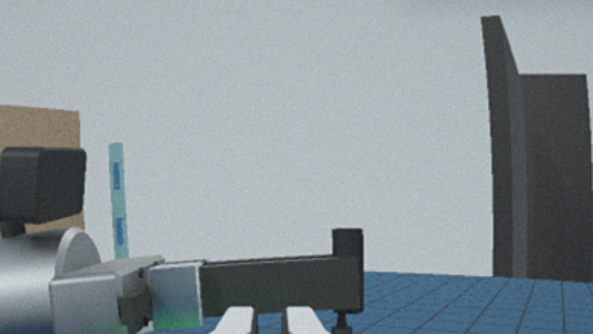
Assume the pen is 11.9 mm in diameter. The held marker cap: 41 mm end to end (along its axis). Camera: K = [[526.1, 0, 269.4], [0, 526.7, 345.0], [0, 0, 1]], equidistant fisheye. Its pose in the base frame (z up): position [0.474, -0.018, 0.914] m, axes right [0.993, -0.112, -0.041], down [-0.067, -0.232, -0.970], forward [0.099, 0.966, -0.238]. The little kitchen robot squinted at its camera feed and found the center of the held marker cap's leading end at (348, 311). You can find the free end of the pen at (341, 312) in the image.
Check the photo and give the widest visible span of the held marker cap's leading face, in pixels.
31 px
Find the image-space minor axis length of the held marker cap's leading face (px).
6 px
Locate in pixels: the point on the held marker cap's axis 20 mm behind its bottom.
(348, 271)
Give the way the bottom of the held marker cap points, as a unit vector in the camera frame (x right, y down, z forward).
[0.03, 0.96, 0.27]
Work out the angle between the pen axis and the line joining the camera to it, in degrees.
80°
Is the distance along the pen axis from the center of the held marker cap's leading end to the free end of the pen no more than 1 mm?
yes
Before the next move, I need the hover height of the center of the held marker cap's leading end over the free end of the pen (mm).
0 mm
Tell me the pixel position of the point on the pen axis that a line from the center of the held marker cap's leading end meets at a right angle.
(341, 311)
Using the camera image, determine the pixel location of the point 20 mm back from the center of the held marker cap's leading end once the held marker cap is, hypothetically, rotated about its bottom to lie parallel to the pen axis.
(347, 271)
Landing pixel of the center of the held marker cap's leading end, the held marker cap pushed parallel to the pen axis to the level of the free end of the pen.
(348, 312)
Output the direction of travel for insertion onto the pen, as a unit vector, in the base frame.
[0.00, 0.00, -1.00]
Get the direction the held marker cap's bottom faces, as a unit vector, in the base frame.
[0.00, 0.03, -1.00]
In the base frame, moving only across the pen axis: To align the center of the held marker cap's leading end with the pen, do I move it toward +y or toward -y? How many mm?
Hard to tell from this view: probably between 2 mm -y and 9 mm +y. A closer look or another angle would help.
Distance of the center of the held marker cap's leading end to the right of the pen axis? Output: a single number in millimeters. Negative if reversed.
3
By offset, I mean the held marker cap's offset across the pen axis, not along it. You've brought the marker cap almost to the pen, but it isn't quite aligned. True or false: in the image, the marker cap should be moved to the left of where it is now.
True
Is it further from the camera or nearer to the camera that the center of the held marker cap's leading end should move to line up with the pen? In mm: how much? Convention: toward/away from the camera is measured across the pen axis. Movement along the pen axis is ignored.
Hard to tell from this view: probably between 9 mm nearer and 8 mm further. I'd look again from closer, or from another side.
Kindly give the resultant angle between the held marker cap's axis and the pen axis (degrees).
2°
